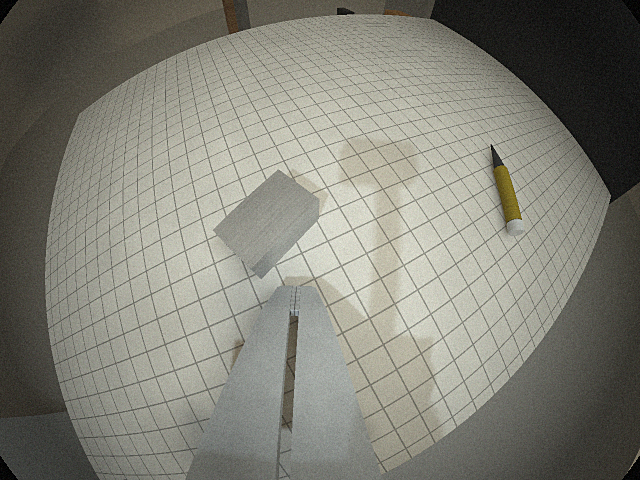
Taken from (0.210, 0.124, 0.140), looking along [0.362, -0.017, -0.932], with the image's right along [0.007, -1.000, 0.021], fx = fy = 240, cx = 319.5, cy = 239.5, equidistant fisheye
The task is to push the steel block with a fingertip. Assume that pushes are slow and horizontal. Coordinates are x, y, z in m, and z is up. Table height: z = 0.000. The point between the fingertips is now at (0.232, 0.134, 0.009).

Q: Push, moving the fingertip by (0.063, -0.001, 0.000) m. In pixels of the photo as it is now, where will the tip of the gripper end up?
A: (302, 190)

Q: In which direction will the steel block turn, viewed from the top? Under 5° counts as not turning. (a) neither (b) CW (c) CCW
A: c

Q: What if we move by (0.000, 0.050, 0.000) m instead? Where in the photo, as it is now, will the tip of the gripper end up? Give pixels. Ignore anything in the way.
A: (212, 284)
